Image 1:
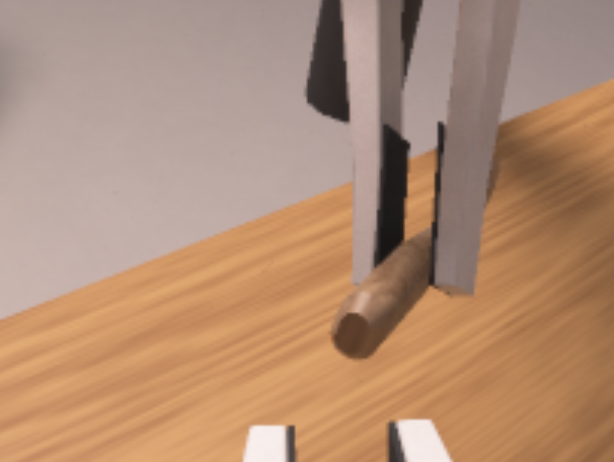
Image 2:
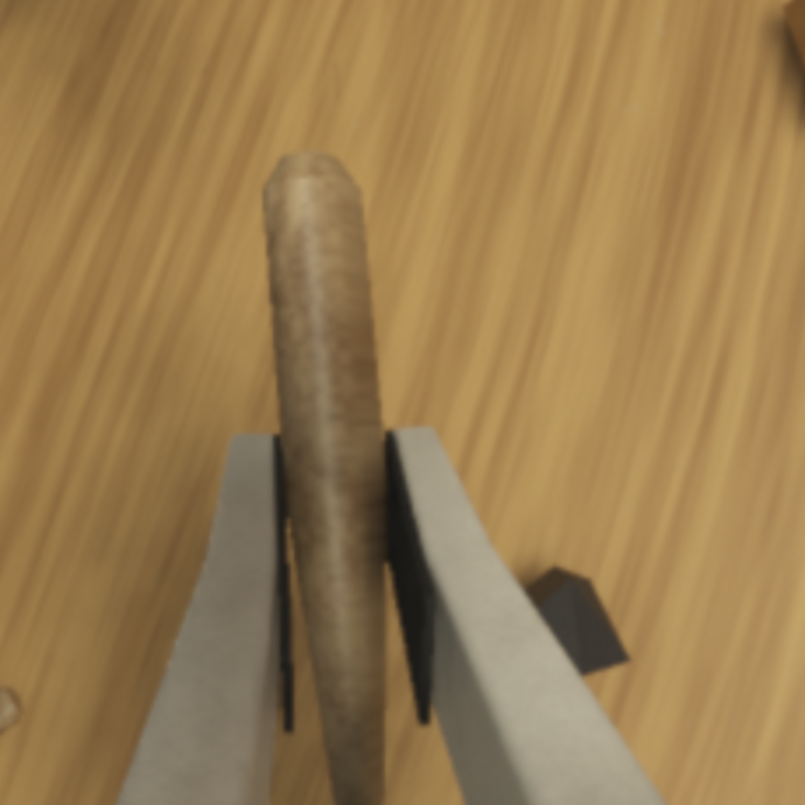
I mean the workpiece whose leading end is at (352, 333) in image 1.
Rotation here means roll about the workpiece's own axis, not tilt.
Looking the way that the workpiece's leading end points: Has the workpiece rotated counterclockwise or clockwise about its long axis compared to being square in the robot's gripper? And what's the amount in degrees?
counterclockwise, 29 degrees
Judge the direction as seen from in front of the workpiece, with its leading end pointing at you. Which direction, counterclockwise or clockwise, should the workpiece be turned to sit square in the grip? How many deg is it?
counterclockwise, 29 degrees
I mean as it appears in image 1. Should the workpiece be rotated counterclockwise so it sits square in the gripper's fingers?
yes
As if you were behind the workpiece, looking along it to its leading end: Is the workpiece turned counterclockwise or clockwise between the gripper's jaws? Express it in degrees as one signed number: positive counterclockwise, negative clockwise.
29
